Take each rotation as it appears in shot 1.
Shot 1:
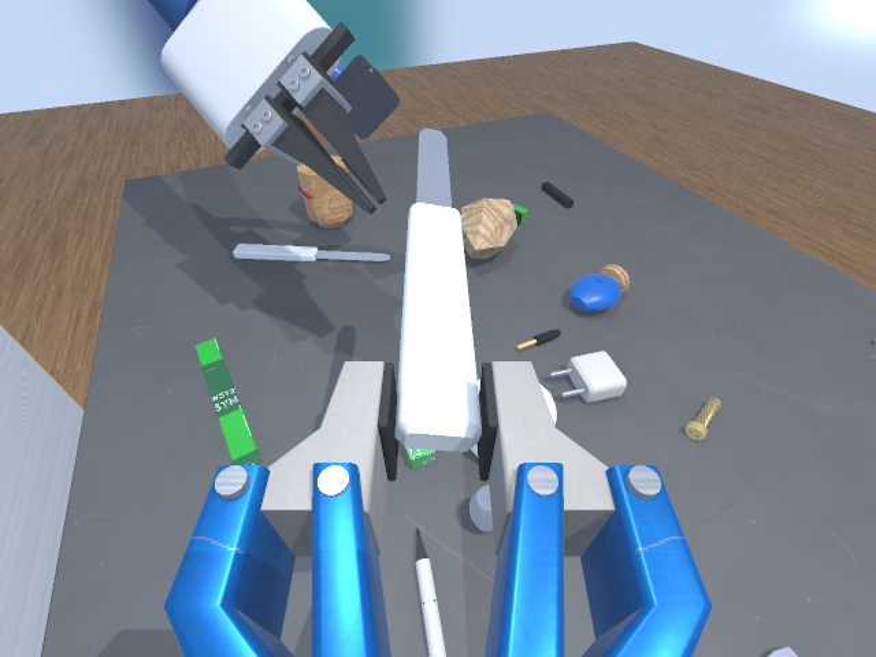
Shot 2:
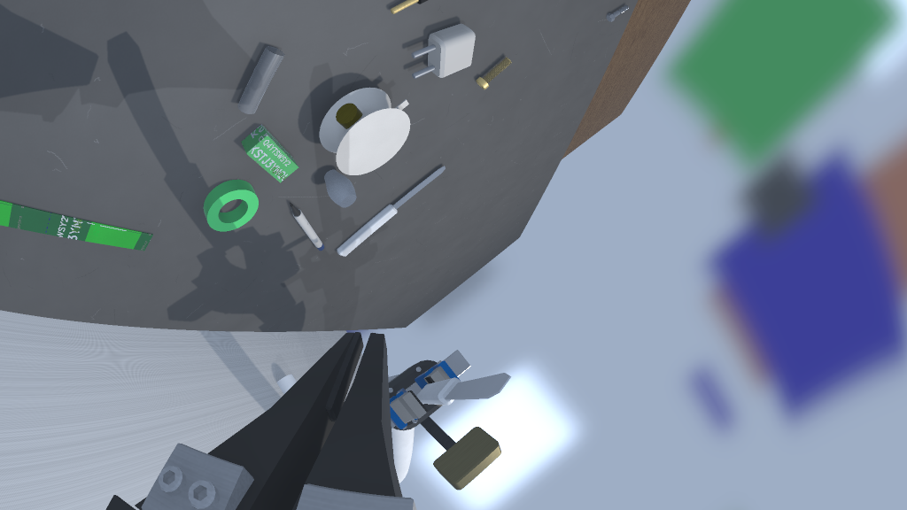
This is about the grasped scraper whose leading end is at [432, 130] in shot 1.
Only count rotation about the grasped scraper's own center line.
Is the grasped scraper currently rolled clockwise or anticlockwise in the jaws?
Clockwise
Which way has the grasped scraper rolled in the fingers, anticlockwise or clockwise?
Clockwise
